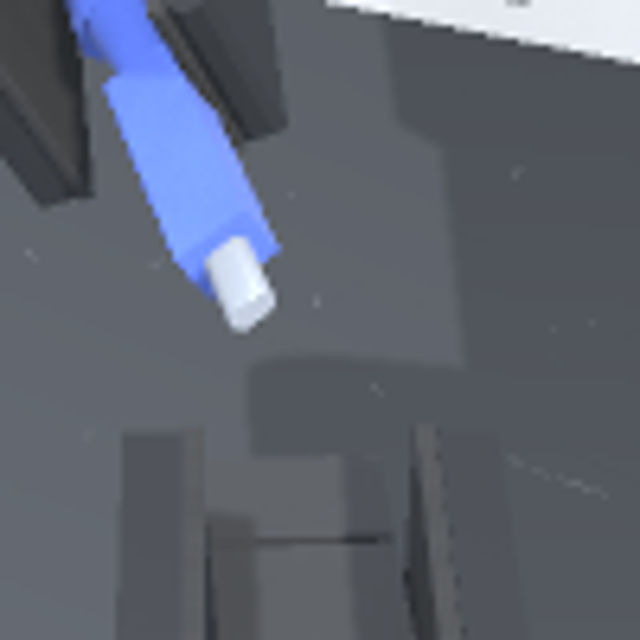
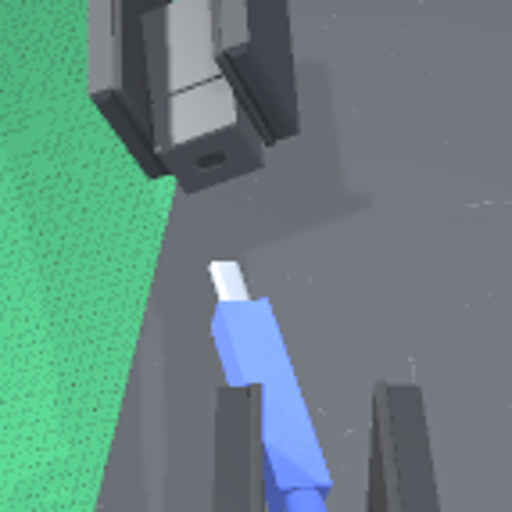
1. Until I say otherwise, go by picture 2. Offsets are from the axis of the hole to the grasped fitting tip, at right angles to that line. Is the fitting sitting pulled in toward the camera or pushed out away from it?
Pulled in toward the camera, 3 mm.
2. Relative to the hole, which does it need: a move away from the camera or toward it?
away
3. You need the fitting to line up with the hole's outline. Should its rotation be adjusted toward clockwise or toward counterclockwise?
It should be adjusted toward counterclockwise.
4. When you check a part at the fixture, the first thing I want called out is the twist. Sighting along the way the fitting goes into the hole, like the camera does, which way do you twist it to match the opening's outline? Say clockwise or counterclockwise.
counterclockwise
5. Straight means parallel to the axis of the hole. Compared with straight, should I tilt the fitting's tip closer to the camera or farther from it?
Closer to the camera.
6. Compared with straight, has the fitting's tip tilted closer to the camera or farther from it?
Farther from the camera.
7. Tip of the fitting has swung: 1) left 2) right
1
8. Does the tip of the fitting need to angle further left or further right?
Further right
